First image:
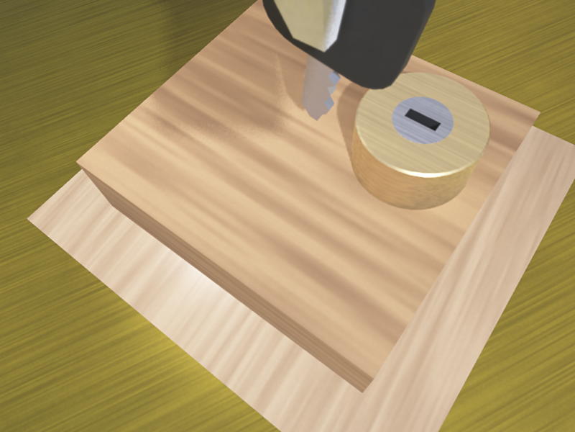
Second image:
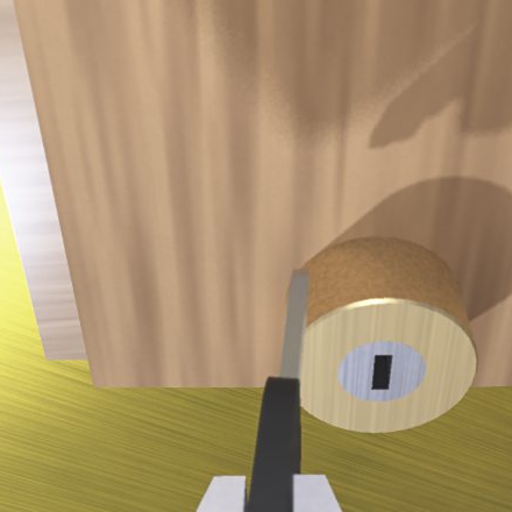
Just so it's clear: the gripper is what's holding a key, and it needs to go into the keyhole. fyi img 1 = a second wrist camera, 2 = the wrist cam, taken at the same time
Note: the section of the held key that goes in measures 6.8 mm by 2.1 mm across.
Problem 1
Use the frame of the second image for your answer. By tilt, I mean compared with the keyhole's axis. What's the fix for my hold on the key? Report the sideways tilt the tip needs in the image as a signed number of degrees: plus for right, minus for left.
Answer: -7°
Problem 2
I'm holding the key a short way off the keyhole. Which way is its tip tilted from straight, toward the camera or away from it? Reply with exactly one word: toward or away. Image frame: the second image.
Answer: toward
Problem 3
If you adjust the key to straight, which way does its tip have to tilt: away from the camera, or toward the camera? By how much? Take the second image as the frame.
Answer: Away from the camera, 10 degrees
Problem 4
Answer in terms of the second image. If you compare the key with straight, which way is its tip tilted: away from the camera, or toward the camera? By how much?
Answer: Toward the camera, 10 degrees
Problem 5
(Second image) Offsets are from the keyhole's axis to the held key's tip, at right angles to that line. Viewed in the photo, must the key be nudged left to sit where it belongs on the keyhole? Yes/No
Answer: No
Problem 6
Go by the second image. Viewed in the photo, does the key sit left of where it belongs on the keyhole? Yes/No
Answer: Yes
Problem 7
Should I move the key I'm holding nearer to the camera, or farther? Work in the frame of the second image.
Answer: I should move it farther.
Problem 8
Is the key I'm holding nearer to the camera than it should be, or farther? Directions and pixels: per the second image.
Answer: It's nearer than it should be.
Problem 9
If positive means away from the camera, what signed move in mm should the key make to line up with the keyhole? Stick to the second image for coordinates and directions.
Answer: +20.4 mm
